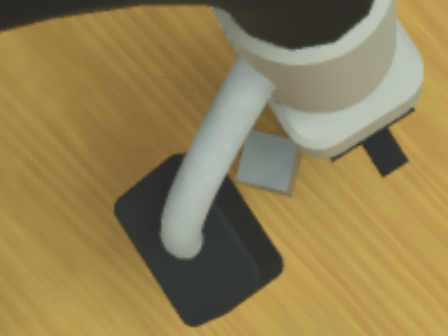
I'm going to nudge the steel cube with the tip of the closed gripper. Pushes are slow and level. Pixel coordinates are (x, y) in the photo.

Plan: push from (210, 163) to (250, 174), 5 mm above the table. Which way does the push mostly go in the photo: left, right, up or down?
right

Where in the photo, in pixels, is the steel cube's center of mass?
(270, 163)

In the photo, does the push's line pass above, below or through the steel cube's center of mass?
Below it

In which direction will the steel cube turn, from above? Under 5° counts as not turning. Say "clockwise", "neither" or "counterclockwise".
counterclockwise
